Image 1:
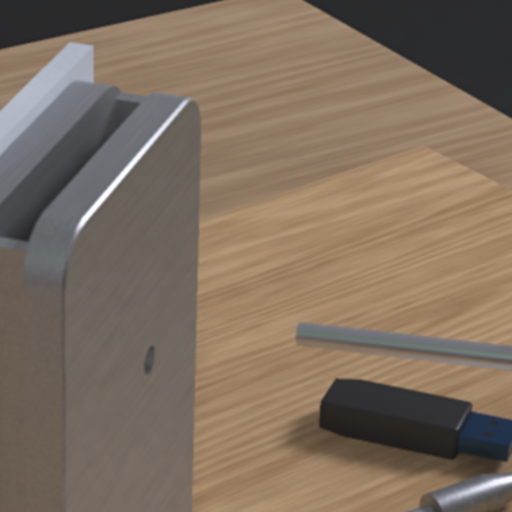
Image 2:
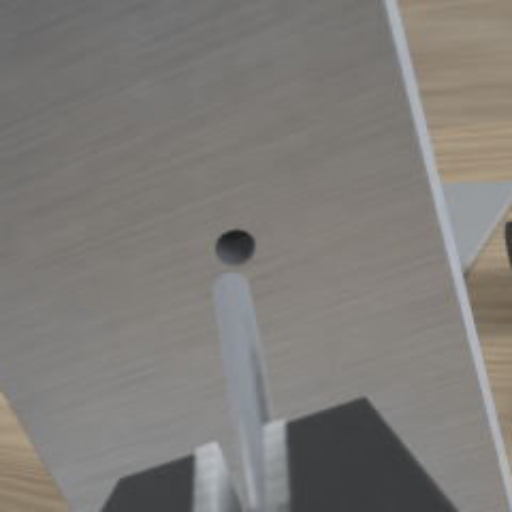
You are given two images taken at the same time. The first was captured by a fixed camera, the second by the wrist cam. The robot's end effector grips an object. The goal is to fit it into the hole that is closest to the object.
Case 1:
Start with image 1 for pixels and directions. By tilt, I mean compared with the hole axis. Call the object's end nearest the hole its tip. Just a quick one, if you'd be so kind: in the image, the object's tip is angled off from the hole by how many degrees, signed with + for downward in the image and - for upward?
+4°
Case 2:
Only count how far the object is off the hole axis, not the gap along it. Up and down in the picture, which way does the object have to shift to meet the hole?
Down
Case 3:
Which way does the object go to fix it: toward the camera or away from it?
Away from the camera, 4.2 mm.
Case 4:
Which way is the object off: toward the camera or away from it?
Toward the camera, 4.2 mm.
